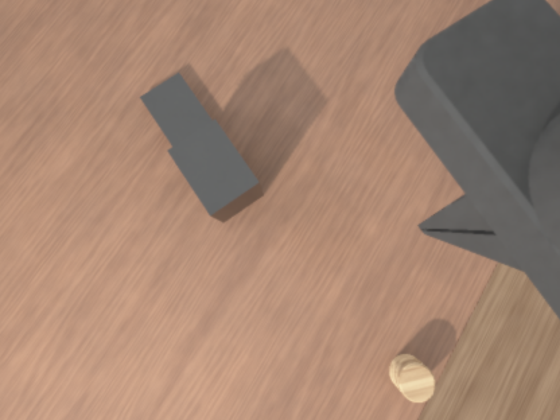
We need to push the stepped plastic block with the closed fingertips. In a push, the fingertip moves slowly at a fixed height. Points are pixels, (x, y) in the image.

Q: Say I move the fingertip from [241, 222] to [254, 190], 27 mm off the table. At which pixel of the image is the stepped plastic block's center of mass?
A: [213, 164]

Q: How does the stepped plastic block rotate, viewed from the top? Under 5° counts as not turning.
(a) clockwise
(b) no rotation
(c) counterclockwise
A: c
